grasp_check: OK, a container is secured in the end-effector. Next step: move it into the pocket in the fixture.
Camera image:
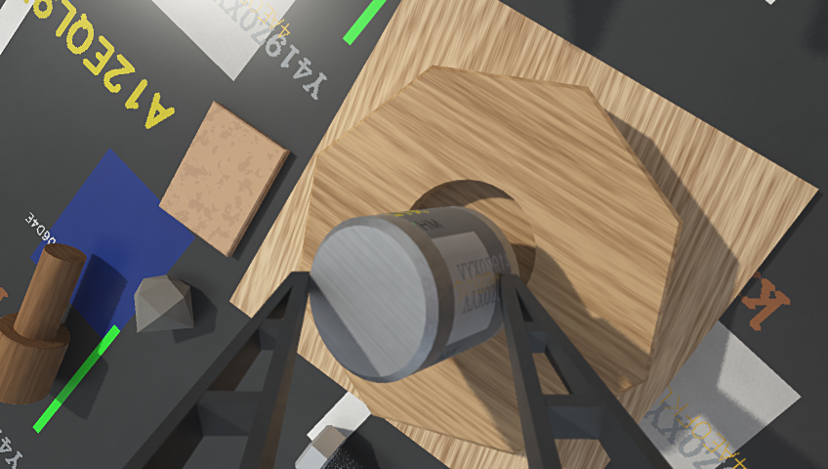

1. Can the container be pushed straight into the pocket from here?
No. Swing the container's tail end 20.8° to the right, pivoting on its leading end. Shift the container 6.3 mm toward the top of the picture. Then push it straight in.
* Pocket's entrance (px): [465, 249]
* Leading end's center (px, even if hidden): [460, 275]
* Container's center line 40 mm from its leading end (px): [369, 299]
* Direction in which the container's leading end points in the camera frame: [0.59, -0.09, 0.80]

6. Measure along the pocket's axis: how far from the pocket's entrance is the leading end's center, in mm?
Can't tell exactly from nearly end-on: probably 0 to 18 mm. A look from the side would settle it.
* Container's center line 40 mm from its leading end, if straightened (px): [425, 299]
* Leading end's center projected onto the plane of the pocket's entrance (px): [467, 270]
